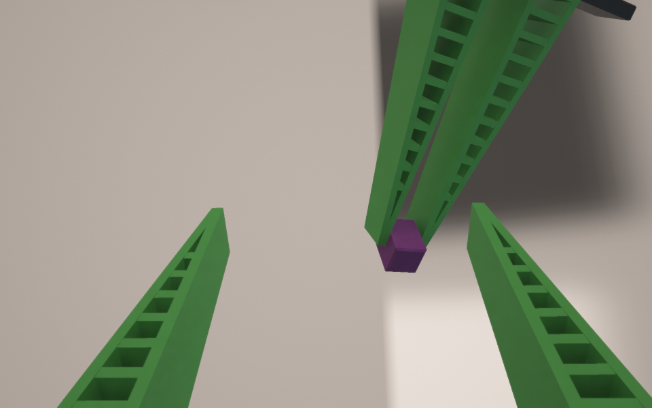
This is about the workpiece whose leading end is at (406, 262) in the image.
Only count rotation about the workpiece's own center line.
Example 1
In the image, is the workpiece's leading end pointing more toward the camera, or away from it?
toward

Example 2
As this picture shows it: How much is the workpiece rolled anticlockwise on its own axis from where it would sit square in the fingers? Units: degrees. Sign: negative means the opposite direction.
8
